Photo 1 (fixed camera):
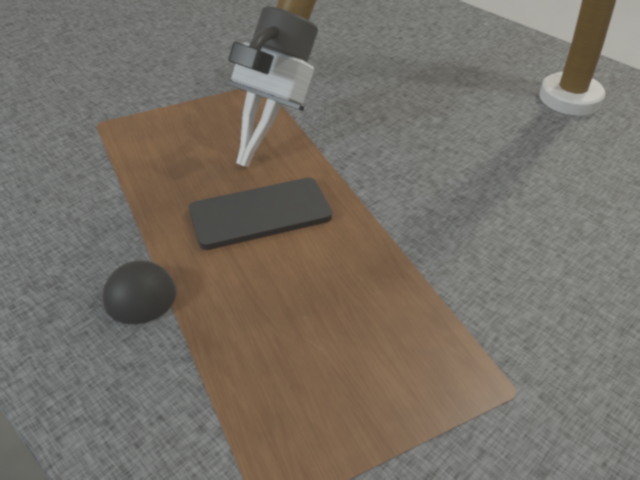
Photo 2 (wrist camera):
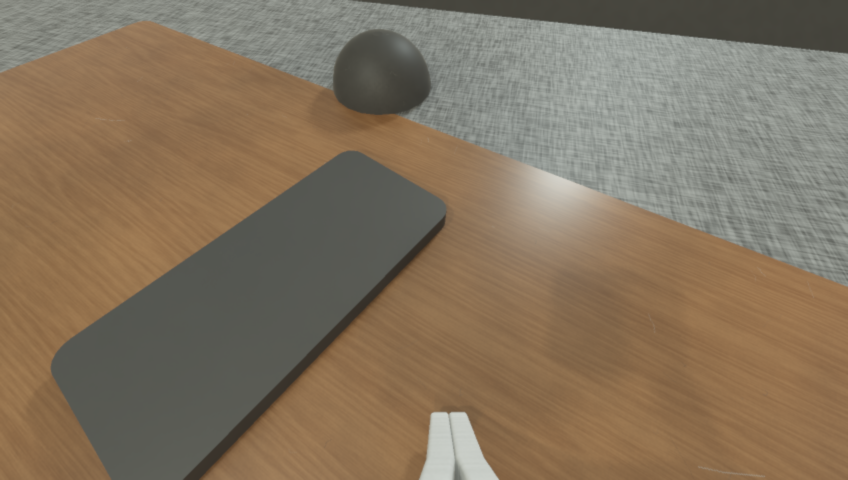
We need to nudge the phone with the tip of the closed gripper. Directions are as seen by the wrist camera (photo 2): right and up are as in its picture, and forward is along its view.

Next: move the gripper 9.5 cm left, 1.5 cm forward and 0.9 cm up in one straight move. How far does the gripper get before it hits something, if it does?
About 1.3 cm
